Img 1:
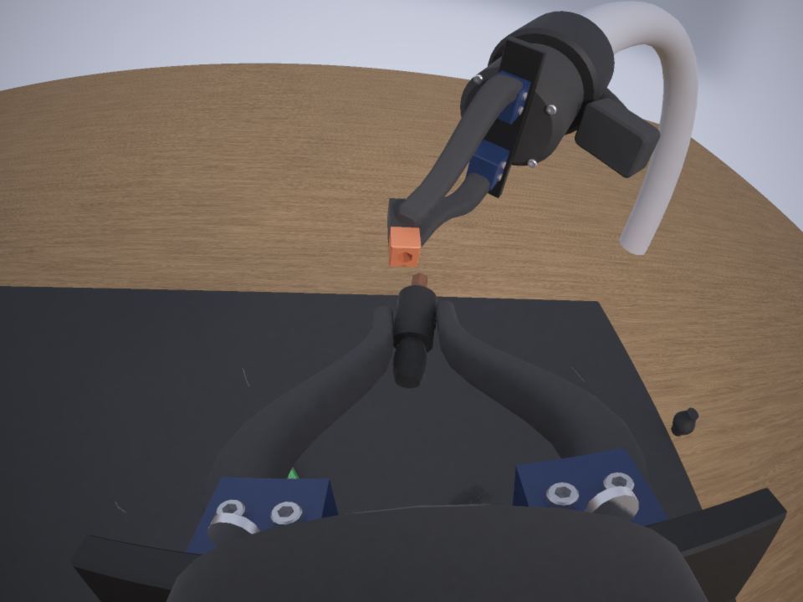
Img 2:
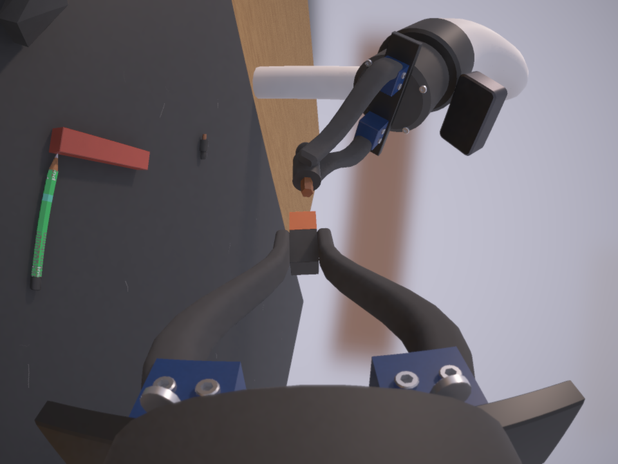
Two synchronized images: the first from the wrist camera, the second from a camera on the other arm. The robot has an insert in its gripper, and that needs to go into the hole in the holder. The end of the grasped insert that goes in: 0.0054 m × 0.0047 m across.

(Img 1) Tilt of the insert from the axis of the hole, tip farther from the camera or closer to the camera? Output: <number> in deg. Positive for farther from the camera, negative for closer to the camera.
2
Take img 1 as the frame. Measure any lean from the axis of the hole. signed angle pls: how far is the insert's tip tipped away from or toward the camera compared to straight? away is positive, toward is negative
+2°
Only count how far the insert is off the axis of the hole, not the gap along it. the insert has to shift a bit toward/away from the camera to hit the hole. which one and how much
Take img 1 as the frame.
away, 1.5 mm
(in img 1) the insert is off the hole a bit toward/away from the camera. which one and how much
toward, 1.5 mm
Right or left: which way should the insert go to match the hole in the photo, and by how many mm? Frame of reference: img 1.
Left, 4.6 mm
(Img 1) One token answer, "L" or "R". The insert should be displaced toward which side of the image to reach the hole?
L
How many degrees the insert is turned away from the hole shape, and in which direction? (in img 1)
9° counterclockwise
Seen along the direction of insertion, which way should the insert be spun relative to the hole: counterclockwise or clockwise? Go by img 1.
It should be spun clockwise.
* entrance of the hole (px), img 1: [404, 257]
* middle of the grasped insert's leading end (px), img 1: [420, 277]
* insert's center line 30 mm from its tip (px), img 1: [410, 359]
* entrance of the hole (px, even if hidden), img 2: [302, 218]
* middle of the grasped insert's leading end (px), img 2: [307, 192]
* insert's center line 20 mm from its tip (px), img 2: [306, 166]
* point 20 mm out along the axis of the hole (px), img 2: [301, 183]
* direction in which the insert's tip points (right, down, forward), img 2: [0.02, 0.71, -0.71]
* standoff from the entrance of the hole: 10.3 mm
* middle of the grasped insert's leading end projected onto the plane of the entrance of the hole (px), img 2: [308, 211]
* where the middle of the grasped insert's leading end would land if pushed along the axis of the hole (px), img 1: [417, 253]
